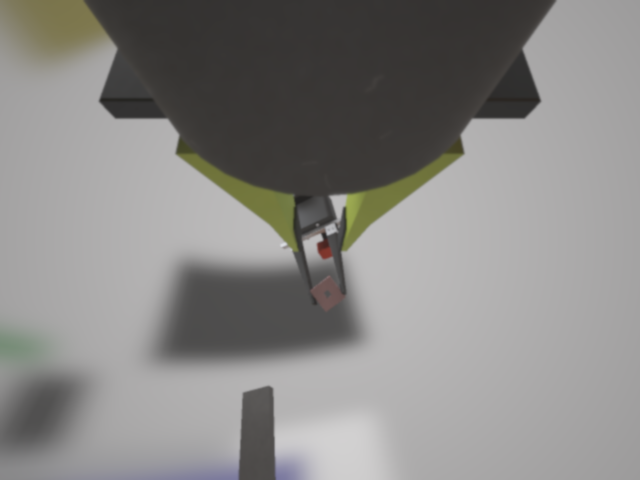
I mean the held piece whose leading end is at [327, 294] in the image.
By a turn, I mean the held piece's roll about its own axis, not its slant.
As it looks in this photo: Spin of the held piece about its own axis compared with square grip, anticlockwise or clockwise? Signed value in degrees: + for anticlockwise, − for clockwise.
+16
